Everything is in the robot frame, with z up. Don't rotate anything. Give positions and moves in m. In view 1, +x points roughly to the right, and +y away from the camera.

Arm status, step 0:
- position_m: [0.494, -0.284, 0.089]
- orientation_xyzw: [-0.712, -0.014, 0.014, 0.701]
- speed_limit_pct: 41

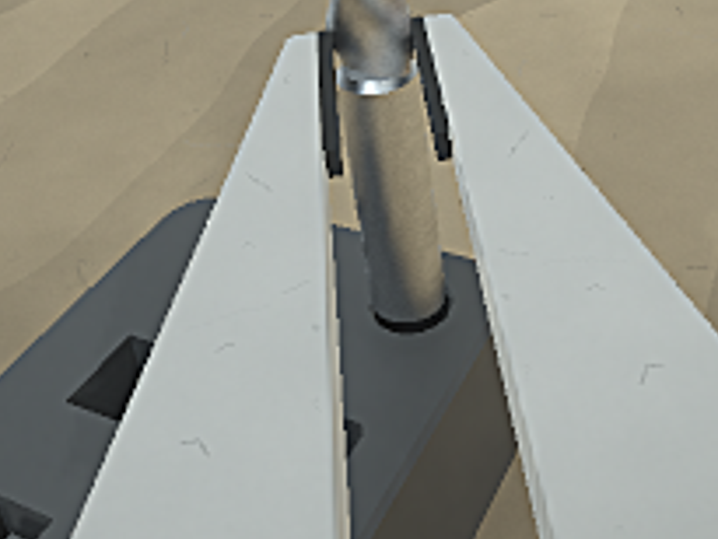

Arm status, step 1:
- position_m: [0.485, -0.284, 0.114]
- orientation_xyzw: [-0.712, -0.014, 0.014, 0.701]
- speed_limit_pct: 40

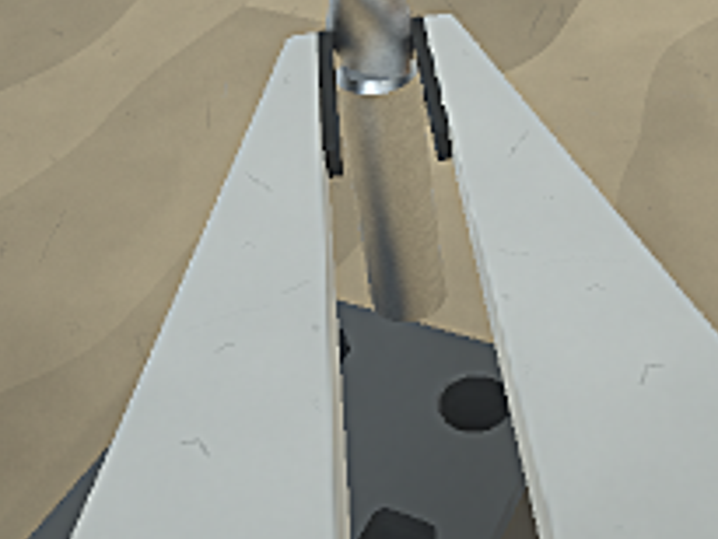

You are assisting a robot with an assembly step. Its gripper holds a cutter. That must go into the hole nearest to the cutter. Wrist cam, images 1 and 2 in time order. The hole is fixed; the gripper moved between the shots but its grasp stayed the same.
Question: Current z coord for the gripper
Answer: 0.114
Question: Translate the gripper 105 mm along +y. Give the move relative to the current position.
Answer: [0.000, 0.105, 0.000]
